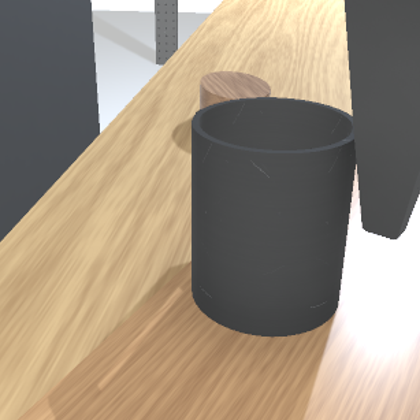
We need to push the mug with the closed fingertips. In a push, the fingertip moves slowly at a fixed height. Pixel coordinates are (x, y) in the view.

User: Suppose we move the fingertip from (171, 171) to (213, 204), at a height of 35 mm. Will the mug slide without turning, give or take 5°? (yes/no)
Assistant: yes
